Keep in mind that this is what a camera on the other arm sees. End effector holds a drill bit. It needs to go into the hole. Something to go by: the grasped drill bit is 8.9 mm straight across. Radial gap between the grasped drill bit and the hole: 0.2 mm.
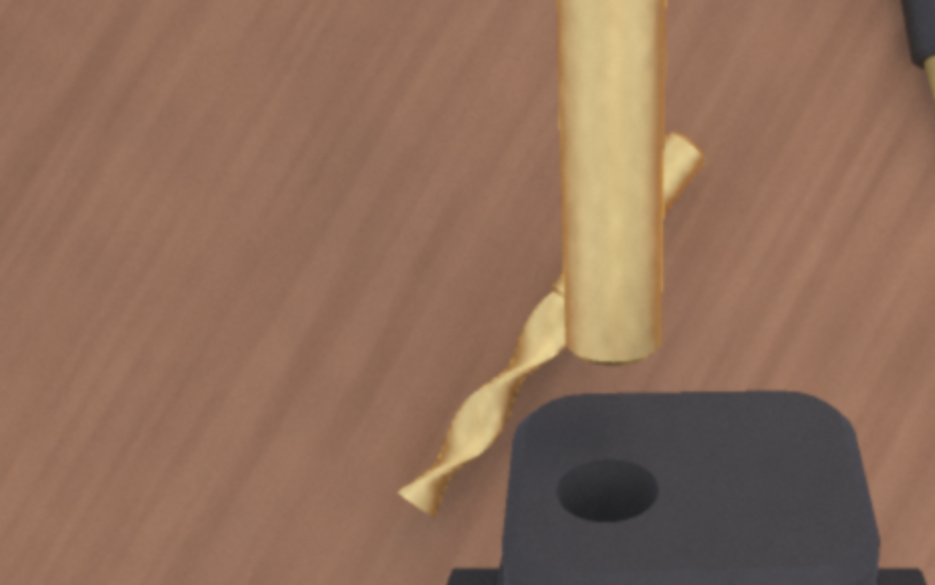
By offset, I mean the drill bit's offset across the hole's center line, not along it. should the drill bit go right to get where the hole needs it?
no
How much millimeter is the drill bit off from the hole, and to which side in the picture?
1 mm to the right
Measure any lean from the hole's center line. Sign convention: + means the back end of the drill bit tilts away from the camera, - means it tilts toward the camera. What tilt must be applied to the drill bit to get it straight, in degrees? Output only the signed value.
-6.7
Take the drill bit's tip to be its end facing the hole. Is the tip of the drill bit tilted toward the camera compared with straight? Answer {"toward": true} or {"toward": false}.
{"toward": true}
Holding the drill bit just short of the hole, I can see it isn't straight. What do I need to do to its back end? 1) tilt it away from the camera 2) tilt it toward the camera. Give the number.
2
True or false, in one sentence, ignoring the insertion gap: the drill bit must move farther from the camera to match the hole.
False, it must not move farther from the camera.
